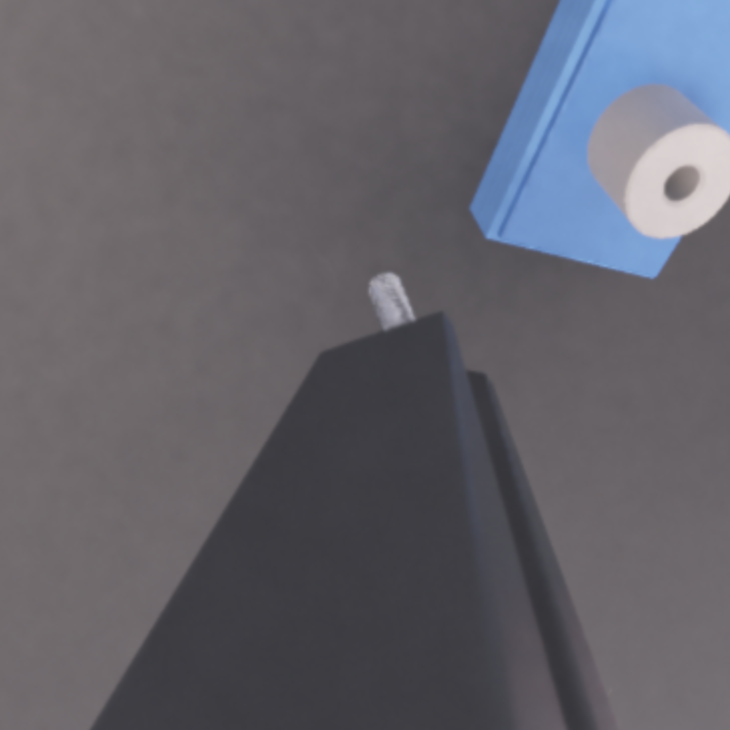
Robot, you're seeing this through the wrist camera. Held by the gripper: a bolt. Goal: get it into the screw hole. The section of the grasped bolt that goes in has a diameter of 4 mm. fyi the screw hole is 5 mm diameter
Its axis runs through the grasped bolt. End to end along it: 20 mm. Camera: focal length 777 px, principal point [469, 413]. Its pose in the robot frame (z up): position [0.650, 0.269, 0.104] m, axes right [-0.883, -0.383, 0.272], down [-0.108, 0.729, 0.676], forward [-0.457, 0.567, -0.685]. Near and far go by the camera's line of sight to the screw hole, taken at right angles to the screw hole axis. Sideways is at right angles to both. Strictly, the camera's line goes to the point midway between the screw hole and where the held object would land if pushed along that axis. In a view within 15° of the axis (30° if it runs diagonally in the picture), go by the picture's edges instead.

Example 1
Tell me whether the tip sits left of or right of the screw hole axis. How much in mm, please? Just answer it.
left, 37 mm
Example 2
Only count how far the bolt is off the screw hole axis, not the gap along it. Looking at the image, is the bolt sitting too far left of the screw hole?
Yes
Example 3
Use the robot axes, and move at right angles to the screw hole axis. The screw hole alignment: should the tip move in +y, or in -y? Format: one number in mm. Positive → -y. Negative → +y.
+21
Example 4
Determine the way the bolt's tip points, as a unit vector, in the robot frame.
[0.00, 0.00, -1.00]
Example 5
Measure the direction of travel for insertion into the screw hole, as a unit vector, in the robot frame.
[0.00, 0.00, -1.00]
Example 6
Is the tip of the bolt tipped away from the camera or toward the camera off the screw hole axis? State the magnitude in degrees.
0°
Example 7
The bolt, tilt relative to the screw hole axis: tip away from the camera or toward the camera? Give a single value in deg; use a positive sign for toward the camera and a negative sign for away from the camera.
0
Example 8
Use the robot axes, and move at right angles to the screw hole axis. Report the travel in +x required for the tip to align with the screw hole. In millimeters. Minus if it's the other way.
-34
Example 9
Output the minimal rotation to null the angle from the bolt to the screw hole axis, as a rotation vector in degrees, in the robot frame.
[0, 0, 0]
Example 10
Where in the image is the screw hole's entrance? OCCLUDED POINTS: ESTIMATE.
[683, 185]
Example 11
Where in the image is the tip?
[384, 286]
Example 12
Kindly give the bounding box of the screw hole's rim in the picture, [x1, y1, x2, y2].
[665, 167, 701, 203]
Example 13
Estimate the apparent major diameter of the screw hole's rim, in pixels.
42 px
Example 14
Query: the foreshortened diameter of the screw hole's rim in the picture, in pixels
29 px
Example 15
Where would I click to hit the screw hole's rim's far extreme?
[689, 199]
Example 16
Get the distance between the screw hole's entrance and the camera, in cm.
10.6 cm
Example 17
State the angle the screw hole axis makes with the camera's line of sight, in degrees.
41°
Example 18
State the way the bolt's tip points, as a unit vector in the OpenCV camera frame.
[-0.27, -0.68, 0.68]
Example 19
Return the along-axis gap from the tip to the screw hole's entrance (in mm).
3 mm
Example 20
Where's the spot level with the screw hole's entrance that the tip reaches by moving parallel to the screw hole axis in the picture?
[380, 273]
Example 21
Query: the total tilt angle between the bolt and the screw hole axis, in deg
0°
